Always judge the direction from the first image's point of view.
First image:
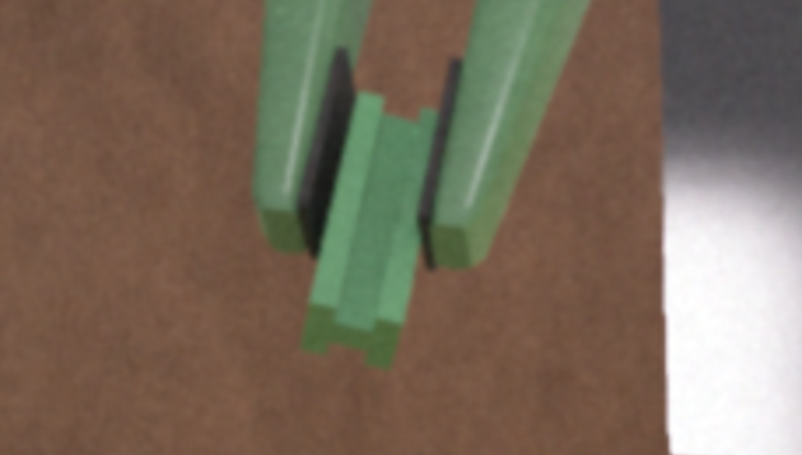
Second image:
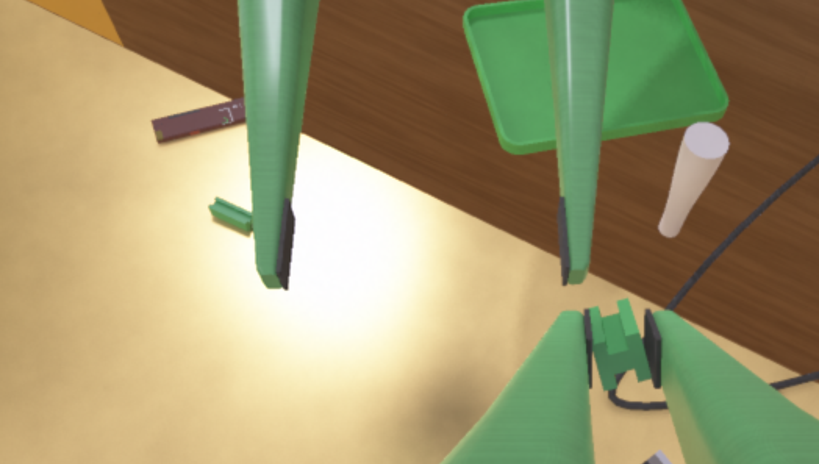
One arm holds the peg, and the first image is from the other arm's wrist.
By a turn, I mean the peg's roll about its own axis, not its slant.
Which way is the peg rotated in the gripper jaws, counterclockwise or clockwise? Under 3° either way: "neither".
clockwise
